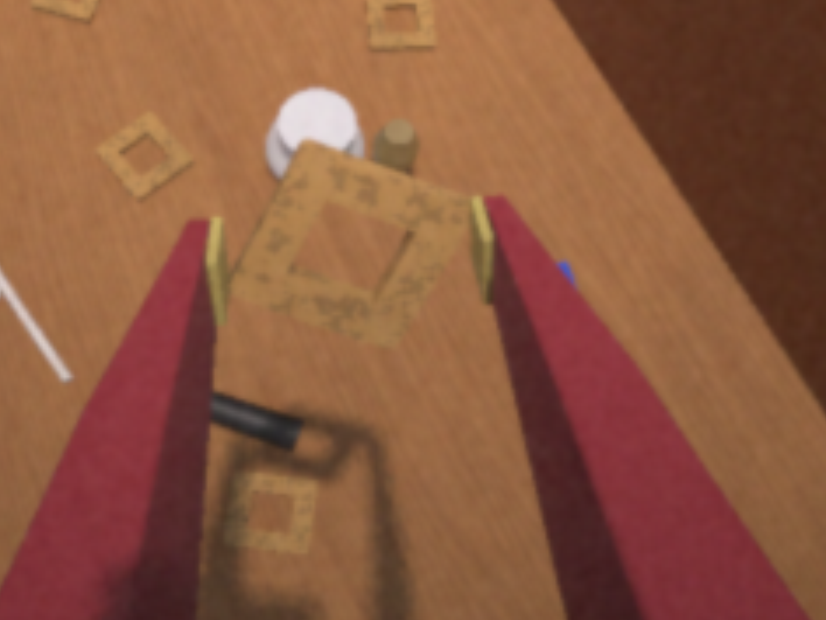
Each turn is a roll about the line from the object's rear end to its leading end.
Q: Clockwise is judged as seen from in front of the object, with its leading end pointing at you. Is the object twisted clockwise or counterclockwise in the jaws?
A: Counterclockwise
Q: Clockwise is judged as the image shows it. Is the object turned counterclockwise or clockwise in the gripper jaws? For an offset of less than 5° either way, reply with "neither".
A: Clockwise
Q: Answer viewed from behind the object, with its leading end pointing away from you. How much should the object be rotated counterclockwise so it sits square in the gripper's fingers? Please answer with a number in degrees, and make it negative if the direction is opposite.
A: 29
